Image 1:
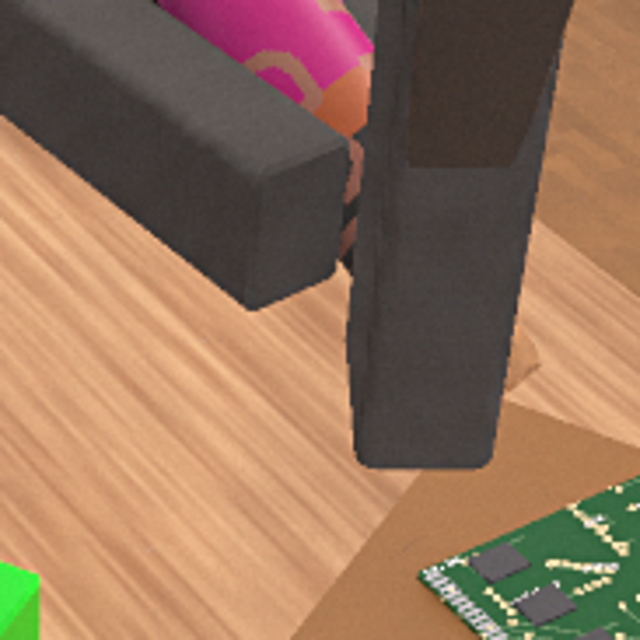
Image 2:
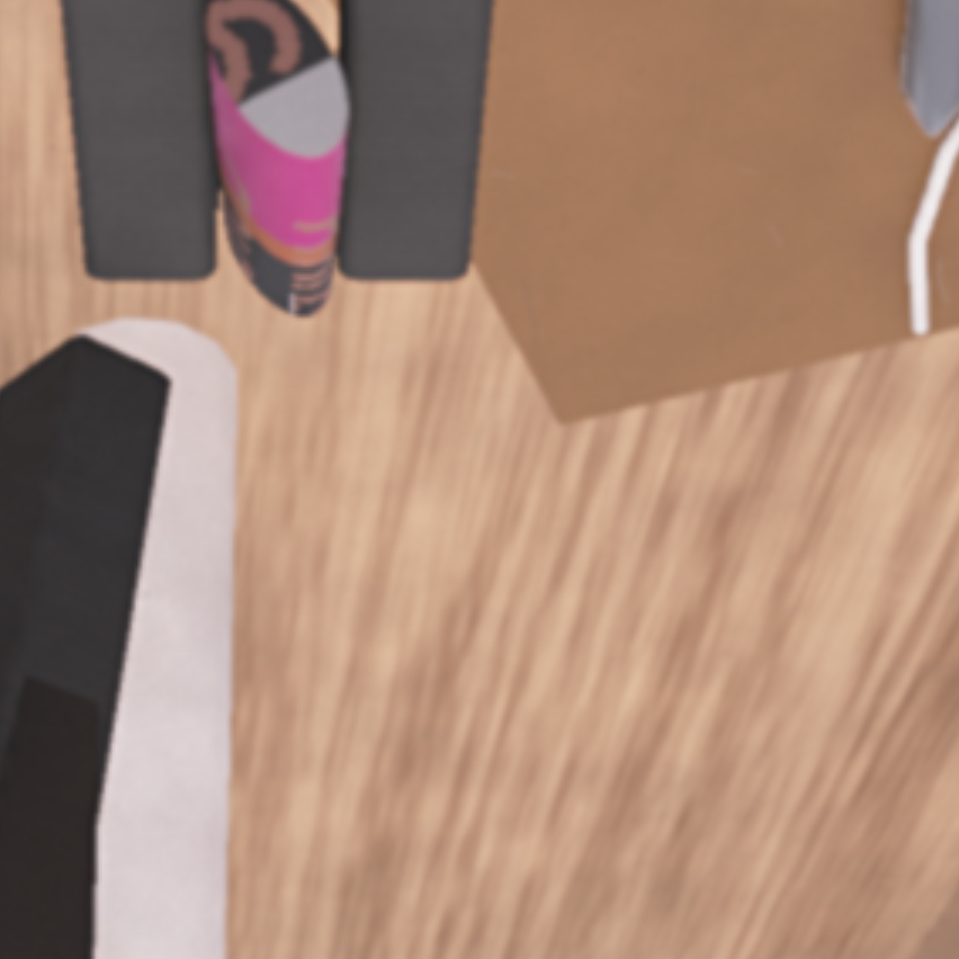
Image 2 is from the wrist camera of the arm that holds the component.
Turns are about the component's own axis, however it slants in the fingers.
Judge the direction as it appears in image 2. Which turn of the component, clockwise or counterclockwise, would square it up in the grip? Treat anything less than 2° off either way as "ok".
Clockwise
